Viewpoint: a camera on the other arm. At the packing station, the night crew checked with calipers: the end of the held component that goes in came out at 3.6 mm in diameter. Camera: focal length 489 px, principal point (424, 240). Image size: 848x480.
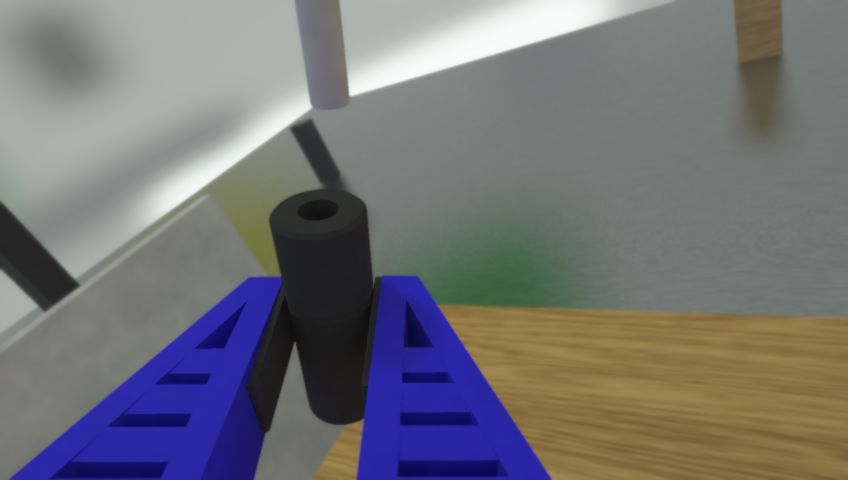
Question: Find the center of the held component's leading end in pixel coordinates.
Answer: (330, 103)
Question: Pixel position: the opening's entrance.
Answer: (318, 209)
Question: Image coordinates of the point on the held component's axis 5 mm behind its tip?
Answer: (323, 46)
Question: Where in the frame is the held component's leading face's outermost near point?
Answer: (331, 110)
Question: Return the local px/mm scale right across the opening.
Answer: 10.2
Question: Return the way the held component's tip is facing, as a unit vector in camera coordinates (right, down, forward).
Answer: [0.02, 0.83, 0.56]
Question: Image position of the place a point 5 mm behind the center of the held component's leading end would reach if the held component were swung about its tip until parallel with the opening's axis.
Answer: (323, 46)
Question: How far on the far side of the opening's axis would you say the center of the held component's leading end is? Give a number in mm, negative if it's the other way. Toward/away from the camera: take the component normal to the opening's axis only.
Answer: 1.5
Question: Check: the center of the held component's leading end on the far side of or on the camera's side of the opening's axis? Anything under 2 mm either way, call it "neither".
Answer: neither
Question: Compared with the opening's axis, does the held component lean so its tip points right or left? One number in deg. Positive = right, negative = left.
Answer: 1
